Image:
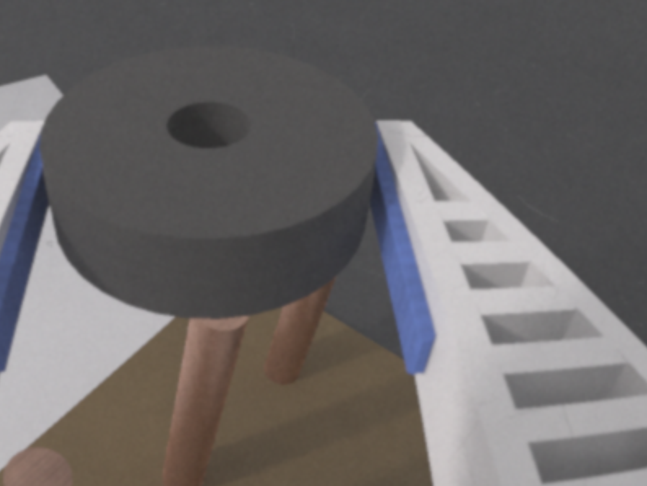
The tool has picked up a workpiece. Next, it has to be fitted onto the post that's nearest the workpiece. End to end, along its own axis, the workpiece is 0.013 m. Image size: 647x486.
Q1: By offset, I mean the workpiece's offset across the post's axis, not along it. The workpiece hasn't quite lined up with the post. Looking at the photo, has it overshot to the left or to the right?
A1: It has overshot to the left.
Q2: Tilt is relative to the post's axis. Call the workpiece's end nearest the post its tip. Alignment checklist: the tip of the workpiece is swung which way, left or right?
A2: right
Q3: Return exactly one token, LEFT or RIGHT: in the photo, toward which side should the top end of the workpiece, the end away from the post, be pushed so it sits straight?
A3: RIGHT
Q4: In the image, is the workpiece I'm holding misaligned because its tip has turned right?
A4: Yes
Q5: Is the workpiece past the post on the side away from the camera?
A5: No
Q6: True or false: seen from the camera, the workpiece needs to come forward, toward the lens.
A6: False
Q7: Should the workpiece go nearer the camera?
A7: No
